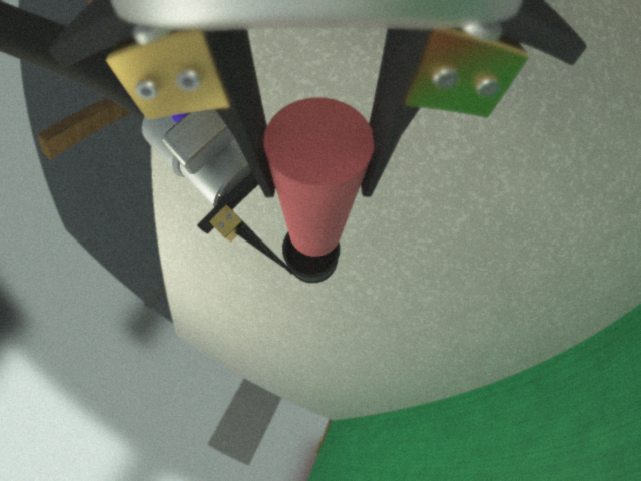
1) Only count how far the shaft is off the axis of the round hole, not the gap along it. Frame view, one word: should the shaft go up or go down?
down

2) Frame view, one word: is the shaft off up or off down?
up

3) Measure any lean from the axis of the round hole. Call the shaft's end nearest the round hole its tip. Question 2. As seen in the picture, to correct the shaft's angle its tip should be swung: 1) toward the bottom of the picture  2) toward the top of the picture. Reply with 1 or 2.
2

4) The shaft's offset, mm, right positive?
3 mm
